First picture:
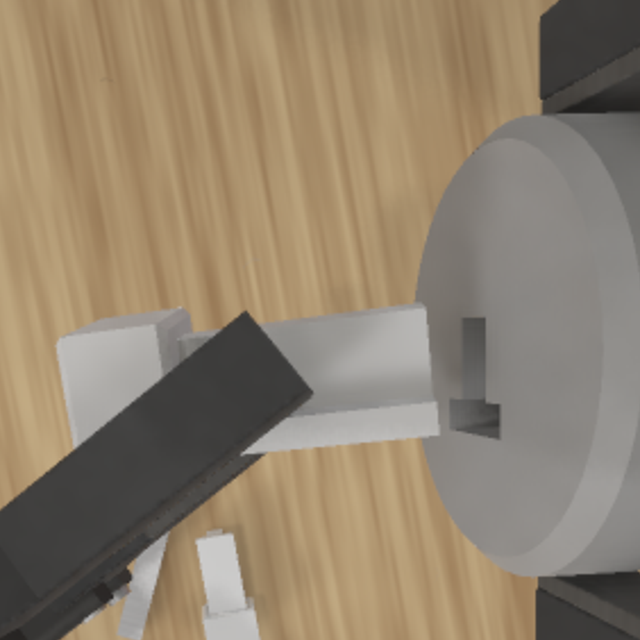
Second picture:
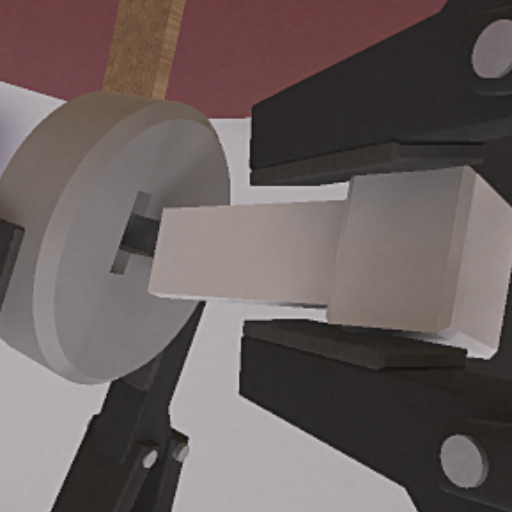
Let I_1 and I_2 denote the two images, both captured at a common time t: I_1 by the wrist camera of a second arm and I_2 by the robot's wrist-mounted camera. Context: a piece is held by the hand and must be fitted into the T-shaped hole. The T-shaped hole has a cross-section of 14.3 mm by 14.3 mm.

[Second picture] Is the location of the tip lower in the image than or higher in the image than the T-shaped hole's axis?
lower

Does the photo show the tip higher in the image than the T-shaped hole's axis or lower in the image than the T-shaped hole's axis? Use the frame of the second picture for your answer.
lower

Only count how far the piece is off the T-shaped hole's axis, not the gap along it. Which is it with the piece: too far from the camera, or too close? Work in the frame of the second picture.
Too far from the camera, 1.9 mm.

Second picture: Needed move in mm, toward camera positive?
1.9 mm

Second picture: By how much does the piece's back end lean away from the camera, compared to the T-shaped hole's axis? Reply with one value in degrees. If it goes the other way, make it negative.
-6

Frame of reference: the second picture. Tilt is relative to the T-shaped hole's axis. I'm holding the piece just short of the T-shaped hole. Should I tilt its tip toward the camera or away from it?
Toward the camera.

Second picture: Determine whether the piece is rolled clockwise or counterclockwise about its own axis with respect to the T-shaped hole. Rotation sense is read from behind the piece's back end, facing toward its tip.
clockwise

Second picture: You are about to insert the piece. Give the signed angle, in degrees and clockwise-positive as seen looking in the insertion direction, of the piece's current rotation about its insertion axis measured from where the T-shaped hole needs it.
+7°

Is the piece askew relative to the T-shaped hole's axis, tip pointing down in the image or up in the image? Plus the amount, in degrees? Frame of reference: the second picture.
down, 16°

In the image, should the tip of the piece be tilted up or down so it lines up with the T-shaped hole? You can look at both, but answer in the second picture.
up
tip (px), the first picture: [427, 364]
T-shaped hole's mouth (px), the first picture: [473, 376]
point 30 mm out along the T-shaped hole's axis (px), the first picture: [229, 386]
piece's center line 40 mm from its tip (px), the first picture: [106, 401]
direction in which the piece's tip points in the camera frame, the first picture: [0.97, -0.10, -0.23]
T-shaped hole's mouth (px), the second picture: [147, 237]
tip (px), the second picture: [180, 260]
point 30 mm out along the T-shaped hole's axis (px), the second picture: [318, 296]
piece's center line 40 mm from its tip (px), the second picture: [462, 266]
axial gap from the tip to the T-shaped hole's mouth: 6.5 mm
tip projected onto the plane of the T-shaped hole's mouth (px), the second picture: [148, 249]
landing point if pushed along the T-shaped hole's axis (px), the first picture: [480, 361]

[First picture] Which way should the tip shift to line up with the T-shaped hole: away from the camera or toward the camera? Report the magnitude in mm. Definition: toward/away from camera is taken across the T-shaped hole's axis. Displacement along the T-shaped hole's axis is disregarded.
away, 2.0 mm

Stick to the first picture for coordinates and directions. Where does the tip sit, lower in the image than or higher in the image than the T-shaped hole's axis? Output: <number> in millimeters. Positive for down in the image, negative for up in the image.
-1.7
